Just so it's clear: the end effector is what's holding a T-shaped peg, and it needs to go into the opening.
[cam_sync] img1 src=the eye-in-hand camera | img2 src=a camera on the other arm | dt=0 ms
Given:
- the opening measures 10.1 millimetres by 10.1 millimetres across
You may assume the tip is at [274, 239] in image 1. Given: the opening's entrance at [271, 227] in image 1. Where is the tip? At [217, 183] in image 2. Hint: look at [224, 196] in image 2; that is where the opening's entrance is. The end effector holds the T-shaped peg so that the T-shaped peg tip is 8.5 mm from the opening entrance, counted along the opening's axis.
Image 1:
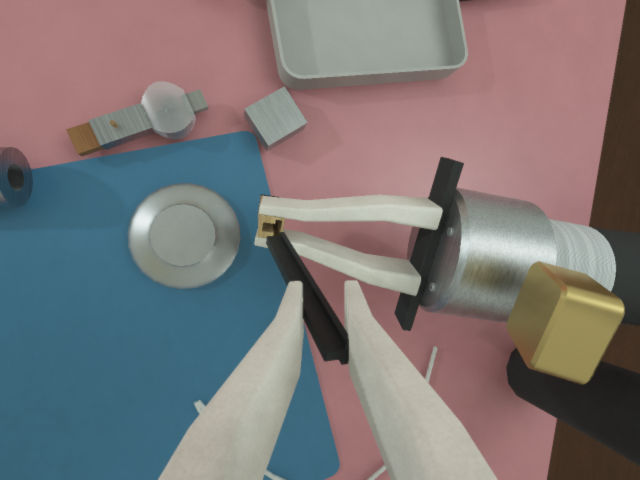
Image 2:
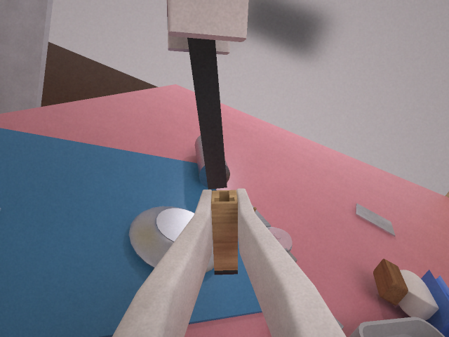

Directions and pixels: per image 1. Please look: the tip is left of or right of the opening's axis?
Right
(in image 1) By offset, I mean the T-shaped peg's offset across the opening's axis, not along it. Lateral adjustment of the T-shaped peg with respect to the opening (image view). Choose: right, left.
Left
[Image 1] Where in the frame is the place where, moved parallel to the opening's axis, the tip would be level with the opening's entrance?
[274, 233]
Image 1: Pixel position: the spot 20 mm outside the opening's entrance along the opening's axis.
[273, 241]
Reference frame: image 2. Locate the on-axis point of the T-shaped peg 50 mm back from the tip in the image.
[205, 79]
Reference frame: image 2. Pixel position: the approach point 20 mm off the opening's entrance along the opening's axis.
[223, 159]
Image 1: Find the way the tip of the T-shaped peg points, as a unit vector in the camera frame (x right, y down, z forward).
[-0.35, -0.40, 0.85]
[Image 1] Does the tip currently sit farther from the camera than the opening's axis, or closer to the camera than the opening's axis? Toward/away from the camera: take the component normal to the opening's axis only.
Farther
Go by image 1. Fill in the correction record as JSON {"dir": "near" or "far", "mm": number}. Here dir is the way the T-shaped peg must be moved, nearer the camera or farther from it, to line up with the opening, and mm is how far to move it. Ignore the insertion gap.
{"dir": "near", "mm": 3.6}
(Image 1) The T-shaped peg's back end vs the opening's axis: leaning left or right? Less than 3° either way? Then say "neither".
Right
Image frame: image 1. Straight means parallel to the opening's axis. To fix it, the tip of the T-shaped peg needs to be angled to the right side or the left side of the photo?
It needs to be angled to the right side.
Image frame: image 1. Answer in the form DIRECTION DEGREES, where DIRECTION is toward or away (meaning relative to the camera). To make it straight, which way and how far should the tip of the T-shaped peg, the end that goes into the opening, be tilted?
away 6
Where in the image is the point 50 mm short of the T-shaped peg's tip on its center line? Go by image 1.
[303, 291]
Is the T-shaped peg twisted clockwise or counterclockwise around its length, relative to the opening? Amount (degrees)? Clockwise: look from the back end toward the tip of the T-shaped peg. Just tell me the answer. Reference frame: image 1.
Counterclockwise, 3°
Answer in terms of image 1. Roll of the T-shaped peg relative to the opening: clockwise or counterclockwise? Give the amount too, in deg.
Counterclockwise, 3°
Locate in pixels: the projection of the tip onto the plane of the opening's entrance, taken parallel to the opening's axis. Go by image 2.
[217, 198]
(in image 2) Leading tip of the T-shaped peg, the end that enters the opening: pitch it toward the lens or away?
Toward the lens
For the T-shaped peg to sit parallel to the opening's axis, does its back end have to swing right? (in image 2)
Yes
